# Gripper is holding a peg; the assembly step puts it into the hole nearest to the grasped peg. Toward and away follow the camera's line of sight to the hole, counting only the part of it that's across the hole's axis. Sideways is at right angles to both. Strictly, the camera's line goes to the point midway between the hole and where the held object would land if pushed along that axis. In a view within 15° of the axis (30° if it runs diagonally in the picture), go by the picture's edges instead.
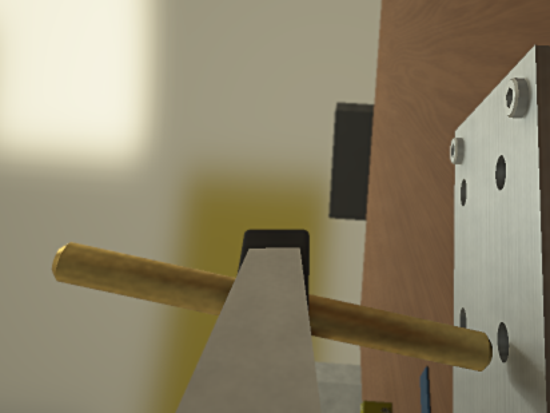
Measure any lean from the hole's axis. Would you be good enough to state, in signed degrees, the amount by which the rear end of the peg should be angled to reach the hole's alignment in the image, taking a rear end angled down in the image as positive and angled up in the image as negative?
+7°
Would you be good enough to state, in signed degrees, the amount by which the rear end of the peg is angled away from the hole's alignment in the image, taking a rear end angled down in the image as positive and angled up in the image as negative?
-7°
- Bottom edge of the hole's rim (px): [503, 363]
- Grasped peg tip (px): [487, 352]
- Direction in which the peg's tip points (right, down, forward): [0.97, 0.23, 0.07]
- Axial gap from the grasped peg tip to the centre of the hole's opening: 2.3 mm
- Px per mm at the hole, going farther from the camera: 2.2
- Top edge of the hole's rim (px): [501, 321]
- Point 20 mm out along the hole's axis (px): [359, 331]
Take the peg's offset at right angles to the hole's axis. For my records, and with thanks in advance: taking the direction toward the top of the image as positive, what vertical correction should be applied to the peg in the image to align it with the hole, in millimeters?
+1.5 mm
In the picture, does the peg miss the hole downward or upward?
It misses downward in the picture.
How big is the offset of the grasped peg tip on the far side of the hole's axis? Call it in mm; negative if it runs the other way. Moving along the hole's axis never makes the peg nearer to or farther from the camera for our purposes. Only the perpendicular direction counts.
-0.5
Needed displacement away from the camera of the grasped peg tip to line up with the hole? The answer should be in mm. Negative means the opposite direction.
0.5
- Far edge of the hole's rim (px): [497, 341]
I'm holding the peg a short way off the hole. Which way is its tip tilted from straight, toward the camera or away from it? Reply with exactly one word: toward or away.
away
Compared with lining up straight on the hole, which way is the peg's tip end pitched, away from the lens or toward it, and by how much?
Away from the lens, 9°
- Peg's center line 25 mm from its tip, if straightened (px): [306, 339]
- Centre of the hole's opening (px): [502, 342]
